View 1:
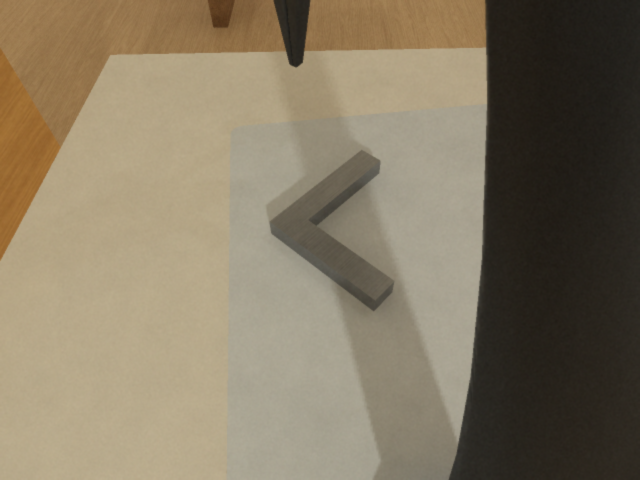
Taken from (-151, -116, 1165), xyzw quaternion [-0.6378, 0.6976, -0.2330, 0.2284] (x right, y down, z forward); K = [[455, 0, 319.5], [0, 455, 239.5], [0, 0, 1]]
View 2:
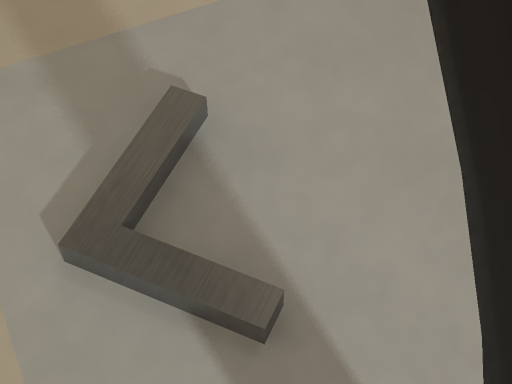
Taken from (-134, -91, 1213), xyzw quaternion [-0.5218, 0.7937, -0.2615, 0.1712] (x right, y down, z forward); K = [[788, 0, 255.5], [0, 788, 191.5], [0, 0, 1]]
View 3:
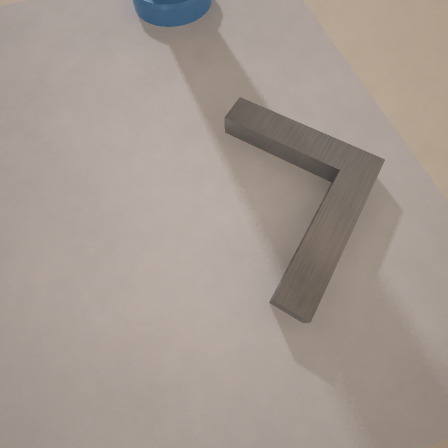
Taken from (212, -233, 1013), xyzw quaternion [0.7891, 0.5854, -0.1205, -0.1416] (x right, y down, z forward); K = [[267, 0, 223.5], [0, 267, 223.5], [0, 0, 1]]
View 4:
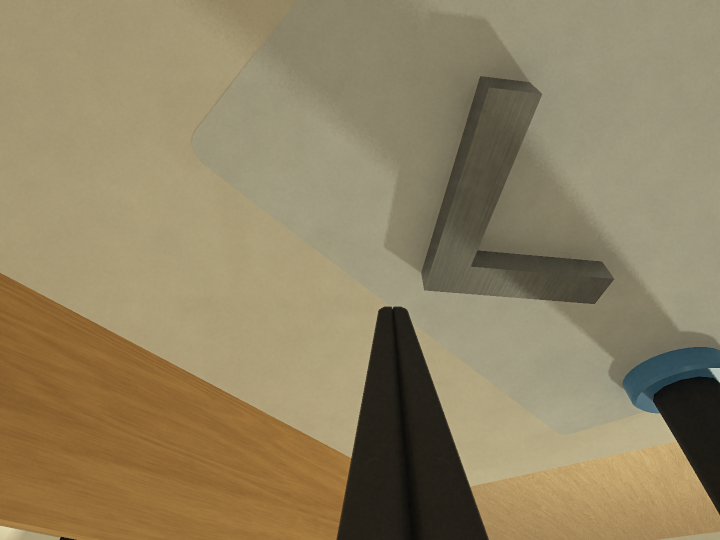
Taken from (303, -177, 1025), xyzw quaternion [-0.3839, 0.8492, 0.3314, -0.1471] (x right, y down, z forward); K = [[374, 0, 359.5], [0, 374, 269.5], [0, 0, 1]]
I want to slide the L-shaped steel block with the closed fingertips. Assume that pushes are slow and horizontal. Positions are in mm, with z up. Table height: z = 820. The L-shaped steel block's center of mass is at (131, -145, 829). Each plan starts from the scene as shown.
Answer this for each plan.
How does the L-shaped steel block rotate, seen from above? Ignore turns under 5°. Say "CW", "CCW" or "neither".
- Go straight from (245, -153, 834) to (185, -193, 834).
CW
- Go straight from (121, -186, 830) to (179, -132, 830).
CCW
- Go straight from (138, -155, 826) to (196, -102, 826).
CCW
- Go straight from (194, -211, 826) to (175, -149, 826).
CCW
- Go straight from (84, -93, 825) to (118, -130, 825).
neither
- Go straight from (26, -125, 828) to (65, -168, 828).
CCW
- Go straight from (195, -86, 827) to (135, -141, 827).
neither
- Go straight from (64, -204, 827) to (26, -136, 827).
CW
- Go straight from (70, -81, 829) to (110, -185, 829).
CCW
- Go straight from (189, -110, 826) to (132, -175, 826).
CW
